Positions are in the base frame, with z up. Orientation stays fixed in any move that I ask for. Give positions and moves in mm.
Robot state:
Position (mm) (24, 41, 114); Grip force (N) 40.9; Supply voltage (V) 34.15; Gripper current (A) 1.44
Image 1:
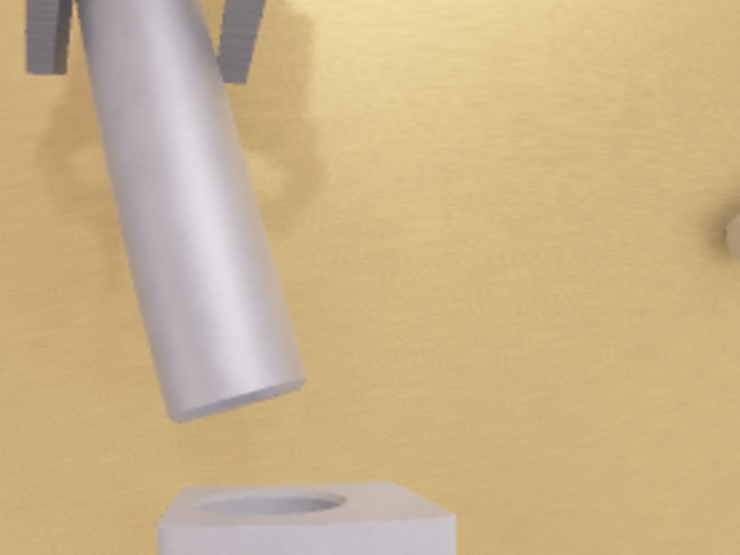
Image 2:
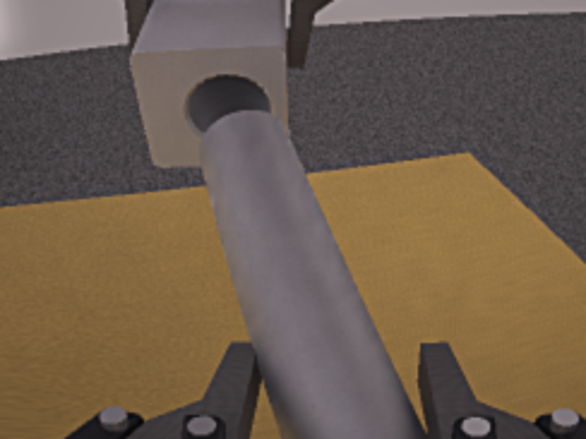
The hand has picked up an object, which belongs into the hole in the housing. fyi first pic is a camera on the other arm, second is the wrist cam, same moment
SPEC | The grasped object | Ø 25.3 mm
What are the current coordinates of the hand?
(24, 41, 114)
